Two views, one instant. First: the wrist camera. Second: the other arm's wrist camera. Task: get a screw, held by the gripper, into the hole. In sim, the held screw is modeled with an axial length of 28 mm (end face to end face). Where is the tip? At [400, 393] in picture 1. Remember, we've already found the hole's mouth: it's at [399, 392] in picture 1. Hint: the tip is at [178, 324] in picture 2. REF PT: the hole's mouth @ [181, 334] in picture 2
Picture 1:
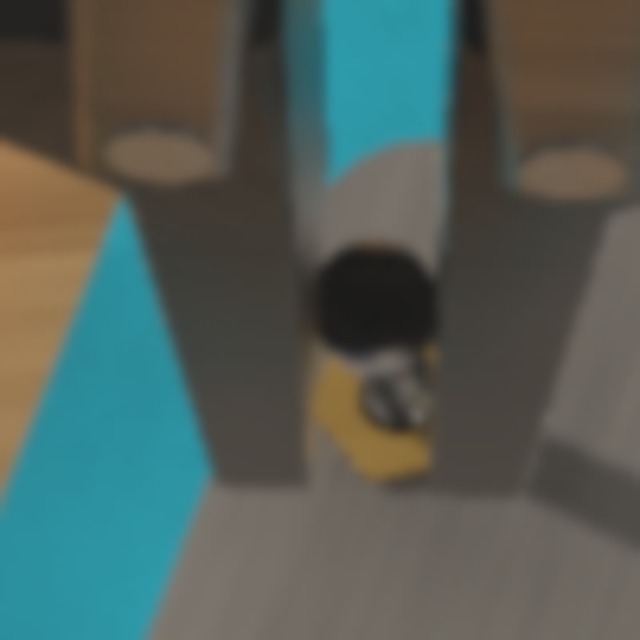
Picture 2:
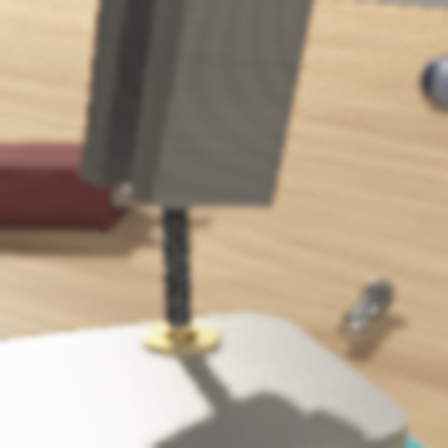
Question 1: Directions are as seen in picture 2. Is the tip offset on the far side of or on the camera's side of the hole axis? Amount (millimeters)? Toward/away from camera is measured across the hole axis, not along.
0.4 mm to the camera's side
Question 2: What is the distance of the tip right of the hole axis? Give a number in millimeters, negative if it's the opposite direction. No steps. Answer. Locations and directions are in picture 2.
-0.3
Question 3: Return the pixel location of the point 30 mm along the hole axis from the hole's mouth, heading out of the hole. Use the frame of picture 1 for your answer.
[367, 291]
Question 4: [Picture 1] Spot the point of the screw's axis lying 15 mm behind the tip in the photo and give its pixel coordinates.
[386, 347]
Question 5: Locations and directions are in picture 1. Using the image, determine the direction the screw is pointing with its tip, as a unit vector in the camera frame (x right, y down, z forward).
[0.05, 0.20, 0.98]
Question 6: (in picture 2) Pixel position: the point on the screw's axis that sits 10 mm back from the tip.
[176, 262]
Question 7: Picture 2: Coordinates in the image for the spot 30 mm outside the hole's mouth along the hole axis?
[173, 143]
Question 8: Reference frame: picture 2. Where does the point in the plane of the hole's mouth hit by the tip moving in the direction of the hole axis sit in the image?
[179, 335]
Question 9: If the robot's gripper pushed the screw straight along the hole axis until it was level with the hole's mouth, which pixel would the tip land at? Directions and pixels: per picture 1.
[401, 398]
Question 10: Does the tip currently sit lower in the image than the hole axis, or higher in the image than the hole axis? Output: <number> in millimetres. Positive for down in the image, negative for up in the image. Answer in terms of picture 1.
0.5
